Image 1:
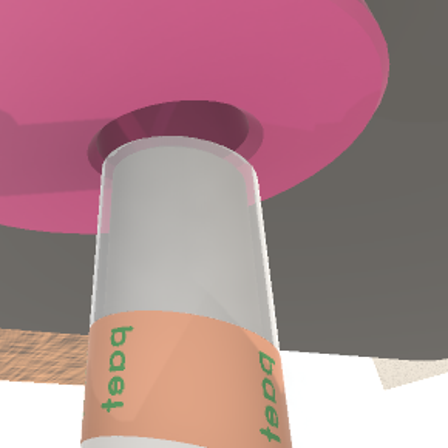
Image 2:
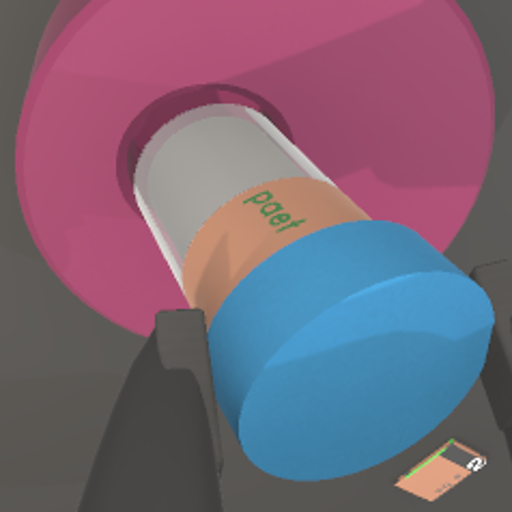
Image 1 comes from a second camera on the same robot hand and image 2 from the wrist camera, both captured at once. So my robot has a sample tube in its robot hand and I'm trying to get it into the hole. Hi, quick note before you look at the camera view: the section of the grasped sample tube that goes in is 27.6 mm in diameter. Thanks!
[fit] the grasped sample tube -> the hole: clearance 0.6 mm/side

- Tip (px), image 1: (177, 174)
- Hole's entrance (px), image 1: (173, 148)
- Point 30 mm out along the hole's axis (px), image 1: (213, 322)
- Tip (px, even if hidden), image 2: (209, 171)
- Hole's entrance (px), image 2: (206, 164)
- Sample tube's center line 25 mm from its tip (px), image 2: (263, 244)
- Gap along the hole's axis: 4.8 mm
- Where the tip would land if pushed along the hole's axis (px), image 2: (206, 159)
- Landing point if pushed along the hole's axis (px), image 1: (171, 151)
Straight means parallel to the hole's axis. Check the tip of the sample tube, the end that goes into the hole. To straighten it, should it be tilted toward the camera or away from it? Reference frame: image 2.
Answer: Away from it
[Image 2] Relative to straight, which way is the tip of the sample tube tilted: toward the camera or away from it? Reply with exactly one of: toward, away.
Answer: toward
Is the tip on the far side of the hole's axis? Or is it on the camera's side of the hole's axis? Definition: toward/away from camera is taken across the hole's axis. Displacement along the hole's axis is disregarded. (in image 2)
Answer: Camera's side
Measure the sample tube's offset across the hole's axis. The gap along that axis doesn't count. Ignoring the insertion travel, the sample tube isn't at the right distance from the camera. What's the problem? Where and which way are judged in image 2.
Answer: It's too close to the camera.
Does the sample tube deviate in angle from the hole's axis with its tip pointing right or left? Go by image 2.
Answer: Left
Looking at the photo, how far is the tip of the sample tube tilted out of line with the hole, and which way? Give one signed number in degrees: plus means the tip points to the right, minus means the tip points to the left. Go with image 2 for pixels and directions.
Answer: -11°
